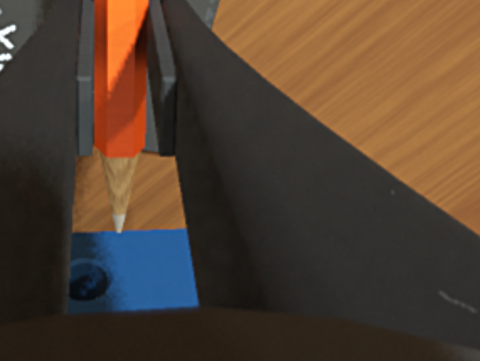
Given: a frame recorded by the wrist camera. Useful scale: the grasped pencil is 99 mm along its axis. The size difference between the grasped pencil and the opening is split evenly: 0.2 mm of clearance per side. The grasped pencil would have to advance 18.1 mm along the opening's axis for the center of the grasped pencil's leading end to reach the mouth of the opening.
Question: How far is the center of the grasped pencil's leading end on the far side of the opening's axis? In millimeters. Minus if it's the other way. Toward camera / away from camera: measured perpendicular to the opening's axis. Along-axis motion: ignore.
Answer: -4
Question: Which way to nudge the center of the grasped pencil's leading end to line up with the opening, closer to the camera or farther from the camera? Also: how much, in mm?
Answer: Farther, 4 mm
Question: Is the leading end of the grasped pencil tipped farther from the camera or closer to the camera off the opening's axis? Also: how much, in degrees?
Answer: Closer, 7°
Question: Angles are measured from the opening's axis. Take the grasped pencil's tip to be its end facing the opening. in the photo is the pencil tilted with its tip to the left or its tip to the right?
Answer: left
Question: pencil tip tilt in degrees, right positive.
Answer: -3
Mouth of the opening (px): (84, 278)
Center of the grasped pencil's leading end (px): (118, 231)
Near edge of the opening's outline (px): (85, 298)
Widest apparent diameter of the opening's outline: 47 px
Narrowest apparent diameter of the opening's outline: 37 px
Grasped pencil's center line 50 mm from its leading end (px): (120, 18)
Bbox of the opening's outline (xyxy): [60, 260, 107, 298]
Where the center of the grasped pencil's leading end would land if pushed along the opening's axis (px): (121, 291)
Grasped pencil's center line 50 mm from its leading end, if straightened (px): (109, 33)
